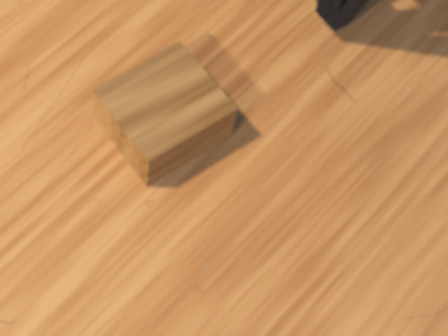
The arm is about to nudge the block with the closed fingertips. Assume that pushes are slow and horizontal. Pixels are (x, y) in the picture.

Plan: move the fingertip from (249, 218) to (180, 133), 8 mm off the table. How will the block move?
It slides along with almost no turn.
